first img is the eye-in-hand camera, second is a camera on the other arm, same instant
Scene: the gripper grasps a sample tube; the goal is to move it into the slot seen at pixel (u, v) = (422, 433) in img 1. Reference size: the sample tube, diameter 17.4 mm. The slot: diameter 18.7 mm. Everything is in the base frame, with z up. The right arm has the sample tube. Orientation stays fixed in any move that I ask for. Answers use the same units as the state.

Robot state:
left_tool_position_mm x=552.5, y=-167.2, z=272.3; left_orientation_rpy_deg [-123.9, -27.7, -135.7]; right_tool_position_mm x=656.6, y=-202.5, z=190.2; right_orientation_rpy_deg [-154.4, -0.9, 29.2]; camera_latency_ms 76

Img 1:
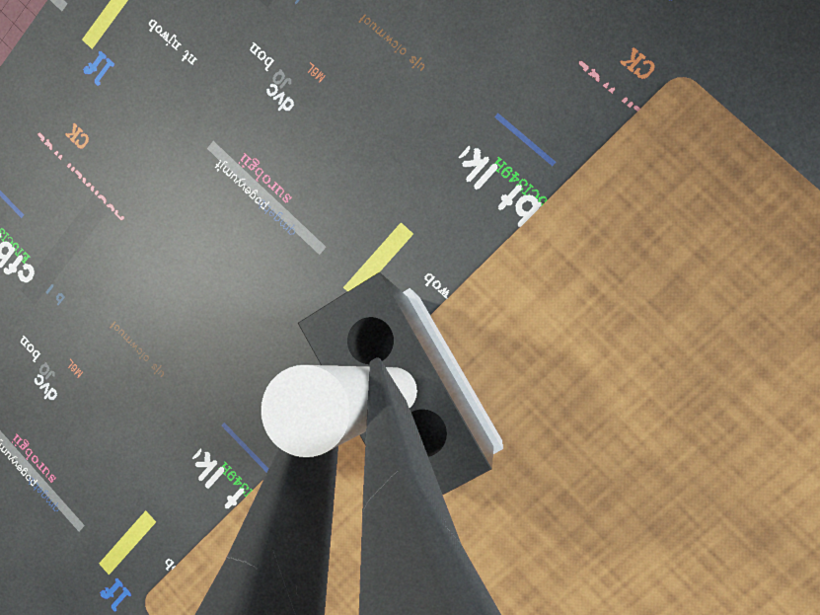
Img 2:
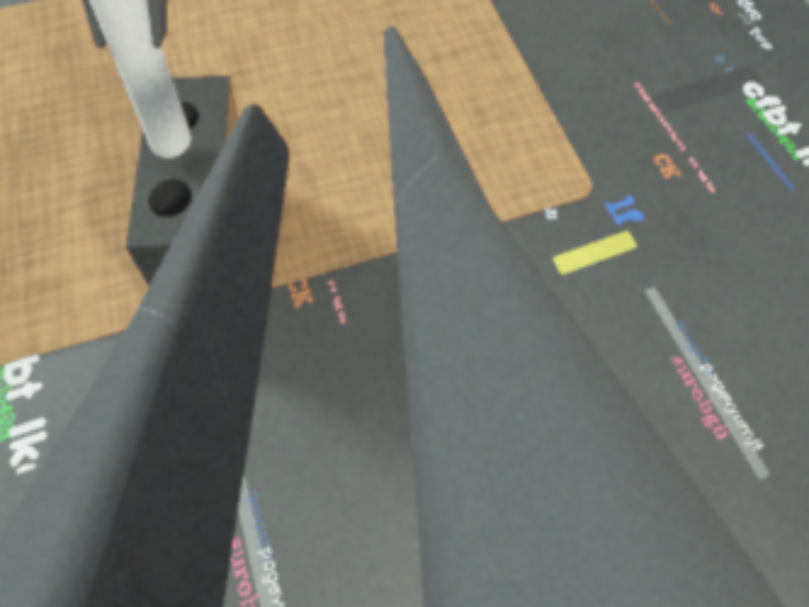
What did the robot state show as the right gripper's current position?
x=656.6, y=-202.5, z=190.2
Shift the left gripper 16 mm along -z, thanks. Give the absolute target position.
x=552.5, y=-167.2, z=256.3
